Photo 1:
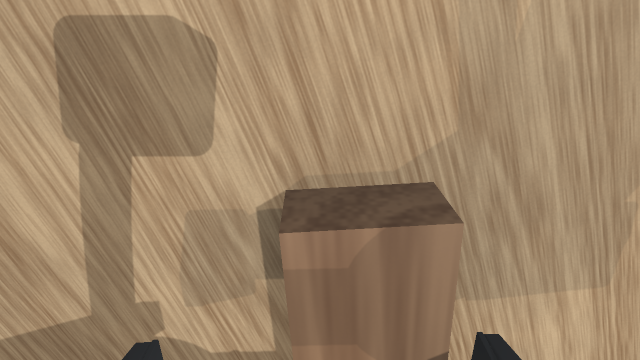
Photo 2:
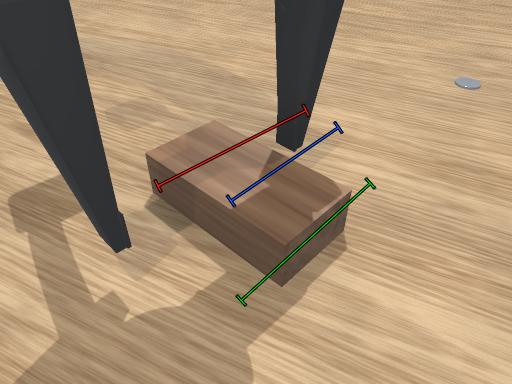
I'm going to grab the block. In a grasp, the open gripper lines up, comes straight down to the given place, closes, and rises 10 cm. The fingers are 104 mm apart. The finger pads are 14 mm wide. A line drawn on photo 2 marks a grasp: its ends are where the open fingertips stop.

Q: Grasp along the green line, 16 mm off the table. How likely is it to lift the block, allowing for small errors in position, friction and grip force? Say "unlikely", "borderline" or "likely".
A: likely
